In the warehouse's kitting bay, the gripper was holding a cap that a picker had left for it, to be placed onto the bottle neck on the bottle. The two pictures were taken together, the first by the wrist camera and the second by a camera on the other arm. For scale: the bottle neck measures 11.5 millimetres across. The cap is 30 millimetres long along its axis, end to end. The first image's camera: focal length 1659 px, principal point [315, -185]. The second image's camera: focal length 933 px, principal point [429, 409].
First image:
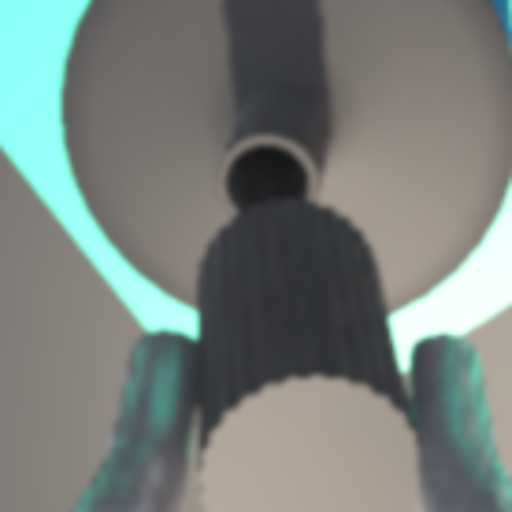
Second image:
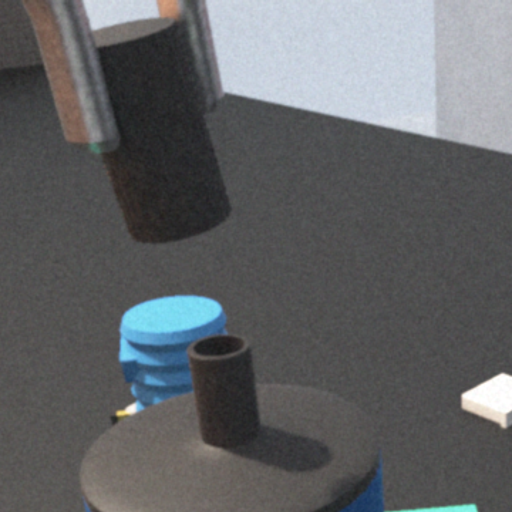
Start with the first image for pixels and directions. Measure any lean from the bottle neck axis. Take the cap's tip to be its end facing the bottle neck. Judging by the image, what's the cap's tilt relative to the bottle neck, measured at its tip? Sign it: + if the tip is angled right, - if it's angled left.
-10.0°

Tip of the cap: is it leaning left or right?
Left.

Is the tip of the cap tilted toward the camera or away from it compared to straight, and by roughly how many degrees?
Toward the camera, 1.5°

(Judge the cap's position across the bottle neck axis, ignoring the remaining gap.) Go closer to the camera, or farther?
Farther.

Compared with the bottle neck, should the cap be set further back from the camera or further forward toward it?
Further back
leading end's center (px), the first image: [287, 282]
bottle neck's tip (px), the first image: [267, 184]
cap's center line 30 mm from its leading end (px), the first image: [311, 474]
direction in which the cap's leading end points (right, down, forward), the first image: [-0.08, -0.22, 0.97]
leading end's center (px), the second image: [181, 221]
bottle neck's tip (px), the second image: [219, 345]
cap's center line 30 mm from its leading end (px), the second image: [119, 34]
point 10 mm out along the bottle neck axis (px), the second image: [211, 294]
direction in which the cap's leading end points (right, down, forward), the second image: [0.16, 0.82, 0.55]
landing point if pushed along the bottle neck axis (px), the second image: [201, 355]
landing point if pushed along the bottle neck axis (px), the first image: [311, 185]

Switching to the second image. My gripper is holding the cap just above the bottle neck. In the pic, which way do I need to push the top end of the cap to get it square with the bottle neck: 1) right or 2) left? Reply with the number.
1
